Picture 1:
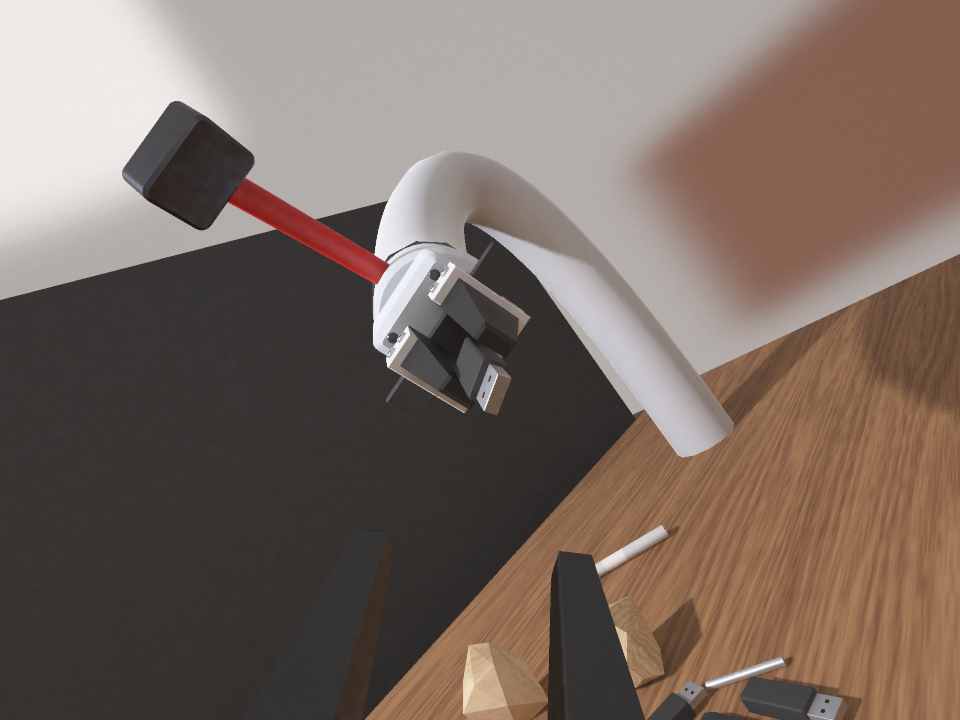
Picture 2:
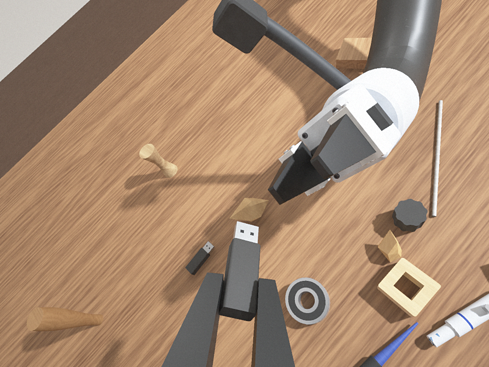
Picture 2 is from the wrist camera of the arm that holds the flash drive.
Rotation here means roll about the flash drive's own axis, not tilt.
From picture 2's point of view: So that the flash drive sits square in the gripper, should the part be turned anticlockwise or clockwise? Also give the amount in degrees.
14° anticlockwise

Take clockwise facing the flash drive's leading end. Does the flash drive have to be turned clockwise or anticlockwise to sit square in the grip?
Clockwise

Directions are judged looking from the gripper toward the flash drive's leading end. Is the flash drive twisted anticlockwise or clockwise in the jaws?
Clockwise

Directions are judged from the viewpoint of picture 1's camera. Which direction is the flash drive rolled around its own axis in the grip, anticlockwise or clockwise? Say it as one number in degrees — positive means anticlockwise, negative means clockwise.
14
